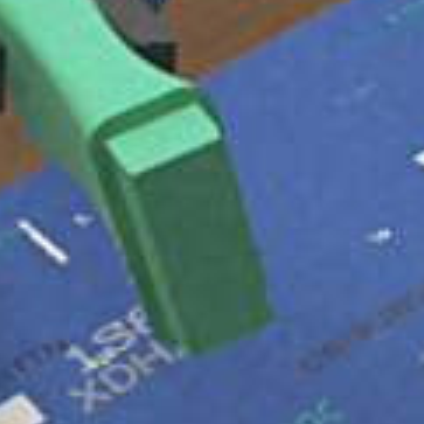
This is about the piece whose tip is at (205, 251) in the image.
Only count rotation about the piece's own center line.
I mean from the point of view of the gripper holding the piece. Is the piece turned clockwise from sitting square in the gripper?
Yes
